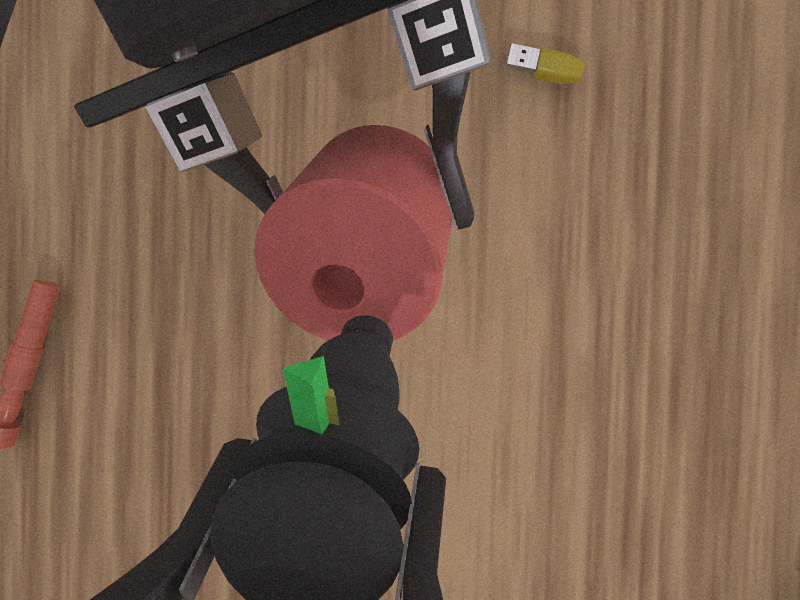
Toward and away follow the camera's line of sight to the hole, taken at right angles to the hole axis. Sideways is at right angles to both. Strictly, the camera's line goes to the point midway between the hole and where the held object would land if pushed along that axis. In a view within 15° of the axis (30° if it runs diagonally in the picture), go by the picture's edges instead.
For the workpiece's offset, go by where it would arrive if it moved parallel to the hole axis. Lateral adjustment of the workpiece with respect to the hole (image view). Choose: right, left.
Left
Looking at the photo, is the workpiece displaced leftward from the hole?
No
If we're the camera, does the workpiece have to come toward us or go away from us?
toward us
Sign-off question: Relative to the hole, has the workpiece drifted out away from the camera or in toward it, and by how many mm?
Out away from the camera, 4 mm
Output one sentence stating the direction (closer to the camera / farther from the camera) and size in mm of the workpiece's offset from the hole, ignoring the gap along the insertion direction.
The workpiece is 4 mm farther from the camera.
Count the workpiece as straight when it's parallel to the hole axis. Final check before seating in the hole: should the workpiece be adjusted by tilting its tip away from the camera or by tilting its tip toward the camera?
It should be adjusted by tilting its tip 2° away from the camera.
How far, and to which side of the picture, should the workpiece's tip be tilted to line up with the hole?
2° to the right
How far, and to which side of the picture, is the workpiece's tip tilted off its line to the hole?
2° to the left
